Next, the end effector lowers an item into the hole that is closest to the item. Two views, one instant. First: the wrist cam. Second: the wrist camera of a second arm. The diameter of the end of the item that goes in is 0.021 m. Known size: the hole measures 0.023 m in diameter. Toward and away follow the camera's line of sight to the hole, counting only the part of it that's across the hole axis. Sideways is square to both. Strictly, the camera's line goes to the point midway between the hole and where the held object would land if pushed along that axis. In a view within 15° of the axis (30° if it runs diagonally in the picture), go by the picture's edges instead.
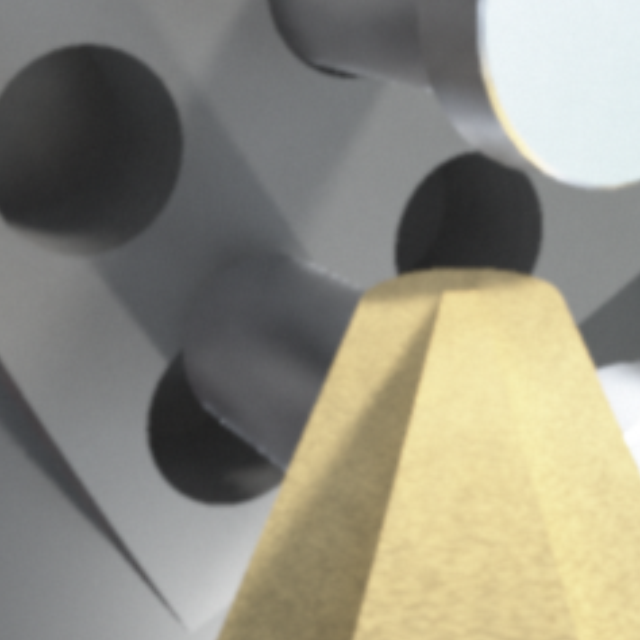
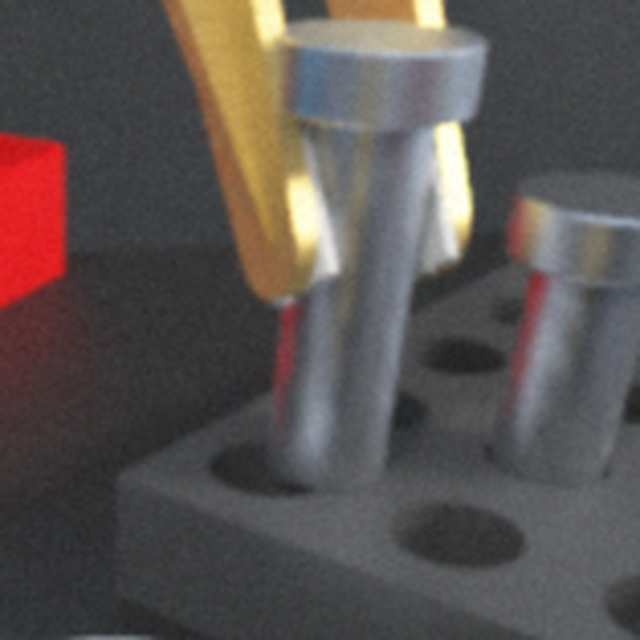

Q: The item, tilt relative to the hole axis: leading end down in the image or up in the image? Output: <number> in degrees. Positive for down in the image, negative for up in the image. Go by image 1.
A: 0
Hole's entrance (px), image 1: [236, 416]
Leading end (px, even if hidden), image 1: [262, 339]
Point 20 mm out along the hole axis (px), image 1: [318, 478]
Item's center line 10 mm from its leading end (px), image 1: [302, 364]
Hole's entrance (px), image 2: [271, 468]
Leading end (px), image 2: [323, 467]
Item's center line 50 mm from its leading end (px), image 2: [361, 180]
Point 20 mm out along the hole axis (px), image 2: [281, 363]
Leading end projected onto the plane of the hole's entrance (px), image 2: [323, 468]
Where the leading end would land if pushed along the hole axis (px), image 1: [262, 339]
